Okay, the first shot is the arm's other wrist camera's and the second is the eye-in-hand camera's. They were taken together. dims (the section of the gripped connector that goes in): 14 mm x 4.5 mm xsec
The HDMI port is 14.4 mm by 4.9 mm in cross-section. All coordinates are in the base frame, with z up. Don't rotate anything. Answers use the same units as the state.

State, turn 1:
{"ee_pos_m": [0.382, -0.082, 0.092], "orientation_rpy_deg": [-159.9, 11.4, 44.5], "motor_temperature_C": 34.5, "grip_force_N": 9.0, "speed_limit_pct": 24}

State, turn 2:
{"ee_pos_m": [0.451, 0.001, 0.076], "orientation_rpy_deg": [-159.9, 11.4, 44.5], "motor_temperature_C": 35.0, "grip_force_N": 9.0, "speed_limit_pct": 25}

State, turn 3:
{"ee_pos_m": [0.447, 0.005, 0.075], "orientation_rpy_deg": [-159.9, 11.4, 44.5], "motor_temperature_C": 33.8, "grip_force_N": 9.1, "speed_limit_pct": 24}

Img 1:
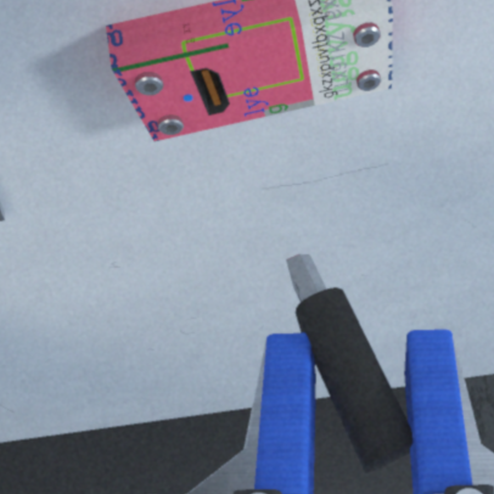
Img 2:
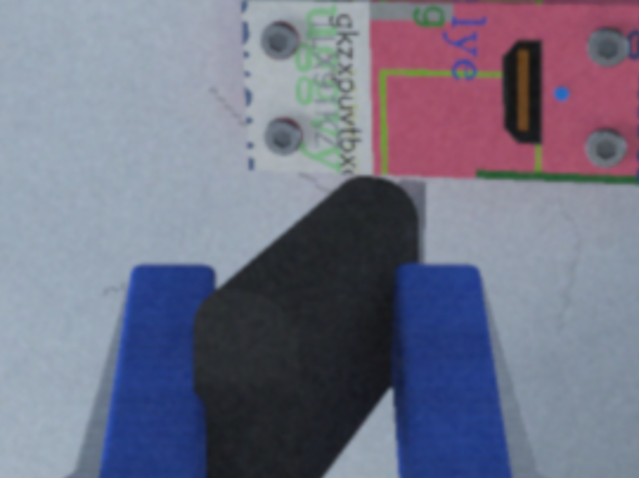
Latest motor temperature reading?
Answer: 33.8 C

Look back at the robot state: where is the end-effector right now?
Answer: [0.447, 0.005, 0.075]

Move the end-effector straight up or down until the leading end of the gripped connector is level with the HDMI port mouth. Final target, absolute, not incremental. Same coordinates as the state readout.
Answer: [0.447, 0.005, 0.030]

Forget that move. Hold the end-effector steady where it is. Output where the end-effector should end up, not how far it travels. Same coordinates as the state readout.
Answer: [0.447, 0.005, 0.075]
